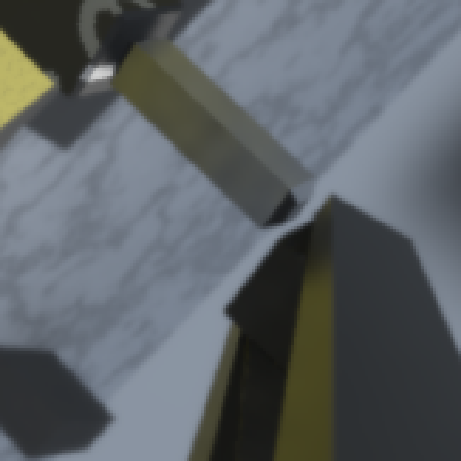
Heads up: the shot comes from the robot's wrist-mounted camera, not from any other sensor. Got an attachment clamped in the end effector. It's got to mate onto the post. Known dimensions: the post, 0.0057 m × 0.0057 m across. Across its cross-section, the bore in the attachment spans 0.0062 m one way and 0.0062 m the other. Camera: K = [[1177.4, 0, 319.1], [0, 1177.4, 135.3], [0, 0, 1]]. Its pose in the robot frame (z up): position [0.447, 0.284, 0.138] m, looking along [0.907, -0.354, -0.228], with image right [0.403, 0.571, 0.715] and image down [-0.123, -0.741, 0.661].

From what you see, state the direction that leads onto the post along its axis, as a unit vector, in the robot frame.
[0.00, 0.00, -1.00]
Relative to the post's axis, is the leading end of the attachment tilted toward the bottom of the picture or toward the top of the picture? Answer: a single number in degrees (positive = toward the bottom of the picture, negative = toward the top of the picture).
0
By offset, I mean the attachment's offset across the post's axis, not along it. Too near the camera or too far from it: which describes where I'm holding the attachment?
Too far from it.
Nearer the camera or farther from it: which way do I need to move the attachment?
Nearer the camera.
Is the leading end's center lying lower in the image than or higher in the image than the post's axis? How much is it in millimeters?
5.1 mm lower
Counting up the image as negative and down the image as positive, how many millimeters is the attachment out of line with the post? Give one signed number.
+5.1 mm
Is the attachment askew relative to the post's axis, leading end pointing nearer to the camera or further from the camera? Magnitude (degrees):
0 deg
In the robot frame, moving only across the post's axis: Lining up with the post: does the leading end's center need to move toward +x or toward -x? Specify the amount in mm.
0.2 mm +x
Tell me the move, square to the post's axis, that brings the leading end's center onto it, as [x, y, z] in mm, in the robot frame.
[0.2, 5.6, 0.0]
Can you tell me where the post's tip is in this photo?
[297, 211]
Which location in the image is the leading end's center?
[276, 260]
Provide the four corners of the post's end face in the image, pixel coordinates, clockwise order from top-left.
[298, 203], [312, 196], [295, 218], [281, 226]
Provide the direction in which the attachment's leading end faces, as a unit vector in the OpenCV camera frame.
[-0.72, -0.66, 0.23]
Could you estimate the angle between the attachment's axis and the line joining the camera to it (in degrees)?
79
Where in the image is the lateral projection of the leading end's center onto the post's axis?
[307, 221]
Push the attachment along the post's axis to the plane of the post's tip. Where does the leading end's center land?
[265, 250]
